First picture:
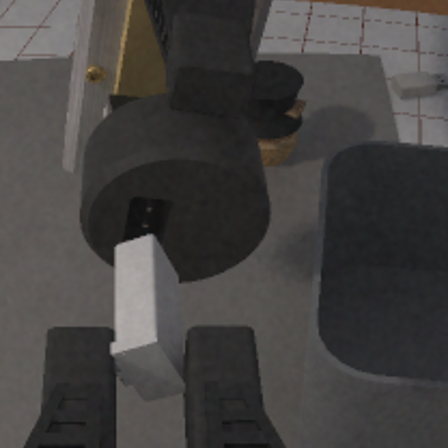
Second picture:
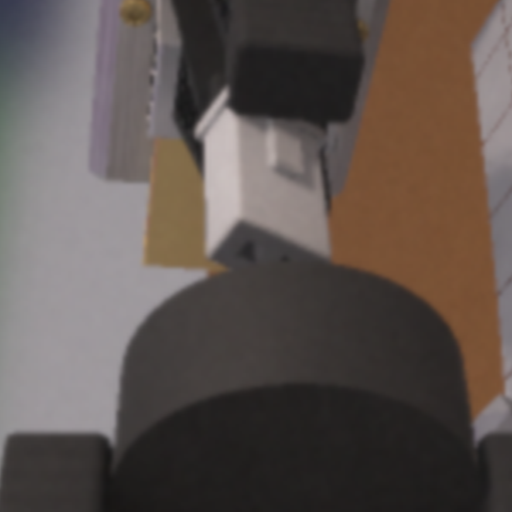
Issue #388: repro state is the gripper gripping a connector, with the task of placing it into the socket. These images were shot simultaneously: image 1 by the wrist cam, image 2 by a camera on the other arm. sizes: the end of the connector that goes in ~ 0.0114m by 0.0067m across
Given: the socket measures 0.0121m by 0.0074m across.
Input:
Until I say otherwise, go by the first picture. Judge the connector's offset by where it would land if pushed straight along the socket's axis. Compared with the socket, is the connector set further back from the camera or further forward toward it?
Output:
Further forward

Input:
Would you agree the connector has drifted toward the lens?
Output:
Yes

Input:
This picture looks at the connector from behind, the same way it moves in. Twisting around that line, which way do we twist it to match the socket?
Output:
Clockwise.

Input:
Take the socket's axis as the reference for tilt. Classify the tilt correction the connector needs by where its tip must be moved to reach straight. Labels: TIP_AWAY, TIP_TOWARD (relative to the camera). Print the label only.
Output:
TIP_TOWARD

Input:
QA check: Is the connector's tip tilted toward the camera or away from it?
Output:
The tip is tilted 2° away from the camera.

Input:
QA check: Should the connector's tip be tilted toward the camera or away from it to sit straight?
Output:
The tip should be tilted 2° toward the camera.

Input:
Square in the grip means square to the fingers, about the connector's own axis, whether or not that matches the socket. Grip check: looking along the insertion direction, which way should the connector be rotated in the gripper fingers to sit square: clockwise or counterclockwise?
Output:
Clockwise

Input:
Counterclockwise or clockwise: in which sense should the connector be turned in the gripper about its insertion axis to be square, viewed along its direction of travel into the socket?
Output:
Clockwise
